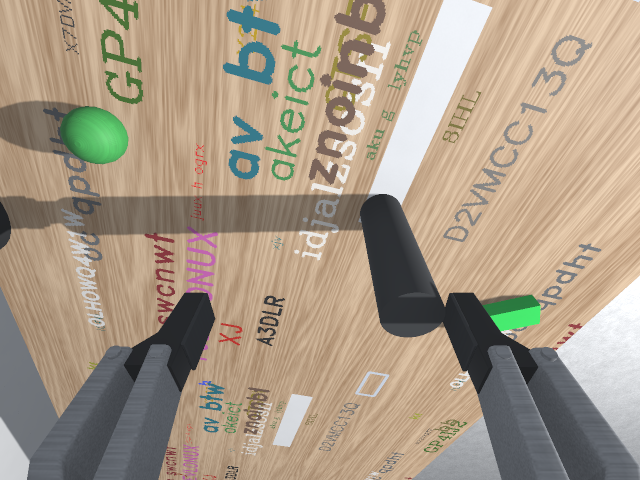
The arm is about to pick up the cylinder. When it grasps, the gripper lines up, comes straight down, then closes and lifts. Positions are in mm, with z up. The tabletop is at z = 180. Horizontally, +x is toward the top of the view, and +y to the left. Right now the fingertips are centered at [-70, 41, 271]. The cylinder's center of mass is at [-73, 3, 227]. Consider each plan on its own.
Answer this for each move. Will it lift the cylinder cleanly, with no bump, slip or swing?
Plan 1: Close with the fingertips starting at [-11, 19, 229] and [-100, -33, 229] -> No
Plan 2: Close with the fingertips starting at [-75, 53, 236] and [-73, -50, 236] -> Yes
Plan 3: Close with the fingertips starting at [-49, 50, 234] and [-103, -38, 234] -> Yes
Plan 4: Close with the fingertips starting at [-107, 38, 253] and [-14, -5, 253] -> No
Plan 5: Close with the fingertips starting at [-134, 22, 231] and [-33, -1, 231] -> Yes
